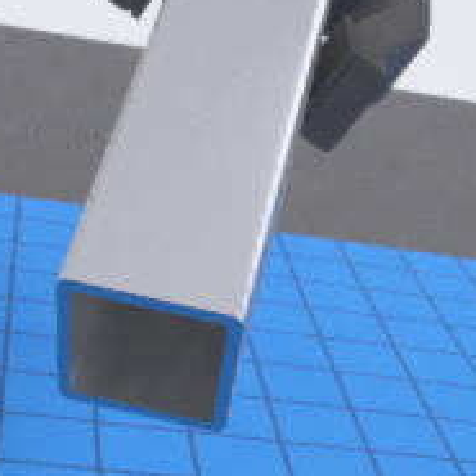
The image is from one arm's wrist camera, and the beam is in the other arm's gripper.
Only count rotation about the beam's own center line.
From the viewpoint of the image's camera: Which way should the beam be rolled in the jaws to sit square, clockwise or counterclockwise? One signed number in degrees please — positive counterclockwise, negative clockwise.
-27.5
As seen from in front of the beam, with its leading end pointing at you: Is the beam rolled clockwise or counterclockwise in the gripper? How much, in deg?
Counterclockwise, 27.5°
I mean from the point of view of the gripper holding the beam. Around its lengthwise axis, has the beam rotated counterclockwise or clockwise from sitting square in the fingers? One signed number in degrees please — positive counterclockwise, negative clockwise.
-27.5
